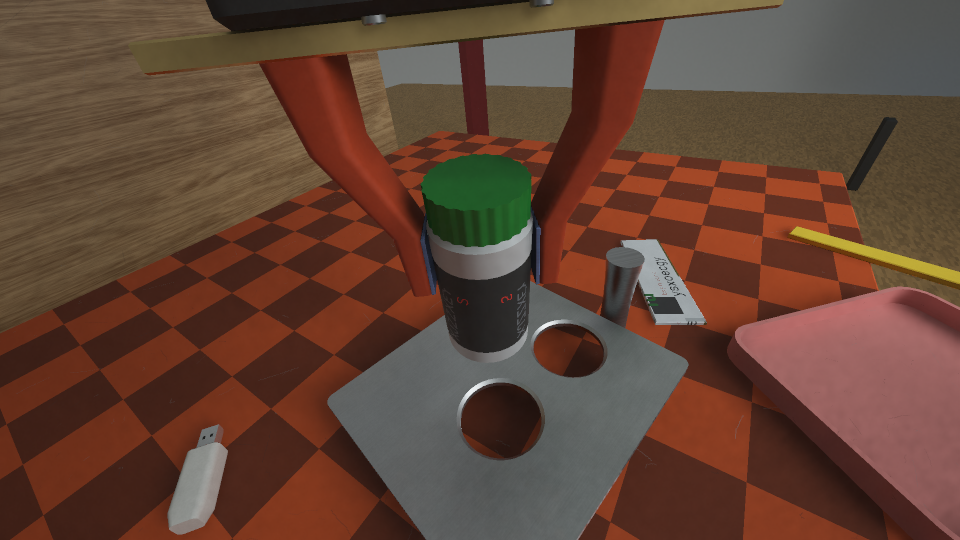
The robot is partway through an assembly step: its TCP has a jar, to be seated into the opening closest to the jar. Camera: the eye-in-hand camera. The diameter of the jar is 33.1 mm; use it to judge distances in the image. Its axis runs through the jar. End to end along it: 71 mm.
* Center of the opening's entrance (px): (500, 415)
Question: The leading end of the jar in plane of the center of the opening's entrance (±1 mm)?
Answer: No
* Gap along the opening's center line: 42.2 mm
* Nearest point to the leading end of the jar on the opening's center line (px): (494, 355)
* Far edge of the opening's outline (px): (496, 380)
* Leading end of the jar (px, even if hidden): (488, 330)
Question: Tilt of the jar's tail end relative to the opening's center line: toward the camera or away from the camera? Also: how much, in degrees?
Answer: 7° toward
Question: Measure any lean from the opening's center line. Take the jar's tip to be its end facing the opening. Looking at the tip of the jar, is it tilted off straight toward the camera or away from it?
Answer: Away
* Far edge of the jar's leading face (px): (486, 304)
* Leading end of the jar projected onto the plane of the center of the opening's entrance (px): (494, 390)
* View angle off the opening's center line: 31°
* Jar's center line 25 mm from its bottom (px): (485, 290)
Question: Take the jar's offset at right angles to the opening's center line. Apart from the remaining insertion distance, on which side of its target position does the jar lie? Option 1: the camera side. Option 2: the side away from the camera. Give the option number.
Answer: 2
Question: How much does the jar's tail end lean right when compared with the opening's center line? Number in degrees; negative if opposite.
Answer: 1
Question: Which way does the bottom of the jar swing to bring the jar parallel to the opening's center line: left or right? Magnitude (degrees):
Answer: 1° right
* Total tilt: 7°
